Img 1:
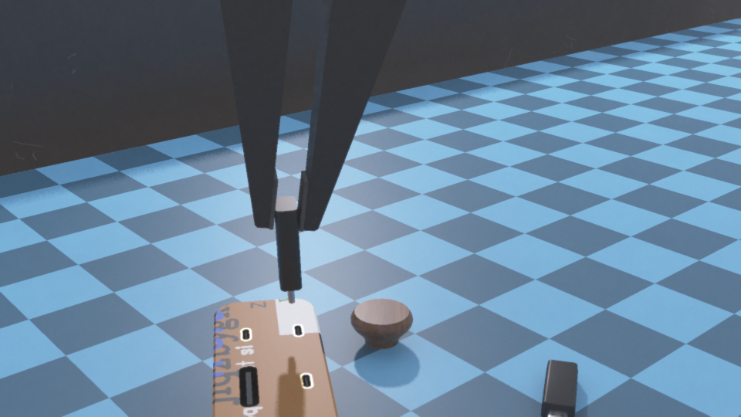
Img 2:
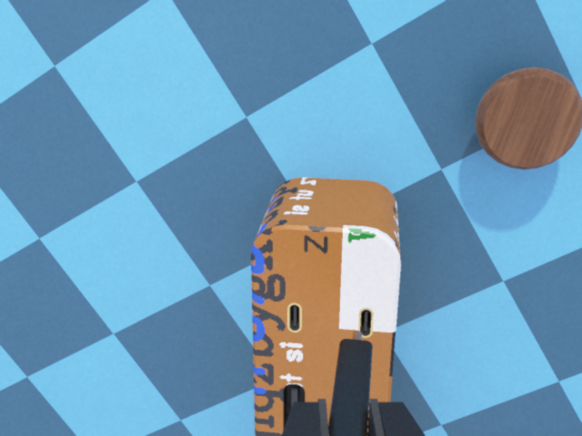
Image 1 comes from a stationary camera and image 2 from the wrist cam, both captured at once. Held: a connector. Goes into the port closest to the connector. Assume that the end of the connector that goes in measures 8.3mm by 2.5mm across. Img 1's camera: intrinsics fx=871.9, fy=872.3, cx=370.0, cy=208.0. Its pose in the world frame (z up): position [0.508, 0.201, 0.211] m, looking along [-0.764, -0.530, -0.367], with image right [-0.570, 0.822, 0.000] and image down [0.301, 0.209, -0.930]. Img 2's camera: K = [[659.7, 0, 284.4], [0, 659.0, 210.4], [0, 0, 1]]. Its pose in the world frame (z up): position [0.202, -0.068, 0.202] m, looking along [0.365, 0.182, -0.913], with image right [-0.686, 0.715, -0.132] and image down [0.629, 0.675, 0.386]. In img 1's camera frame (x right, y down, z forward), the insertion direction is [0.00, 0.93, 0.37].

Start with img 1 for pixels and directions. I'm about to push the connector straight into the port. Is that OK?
No. Tilt the connector's rear end 3 degrees away from the viewer, pivoting on its tip. Shift the connector 2.3 mm to the right and 1.9 mm toward the viewer. Then push it straight in.
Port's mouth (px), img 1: [298, 330]
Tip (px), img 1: [291, 298]
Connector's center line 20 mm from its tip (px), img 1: [288, 253]
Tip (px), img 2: [357, 342]
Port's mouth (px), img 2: [365, 322]
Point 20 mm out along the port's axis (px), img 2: [364, 364]
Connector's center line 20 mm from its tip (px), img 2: [352, 393]
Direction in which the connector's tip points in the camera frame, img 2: [0.16, -0.44, 0.89]
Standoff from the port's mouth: 13.3 mm
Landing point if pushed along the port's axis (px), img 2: [358, 316]
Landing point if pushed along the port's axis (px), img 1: [292, 328]
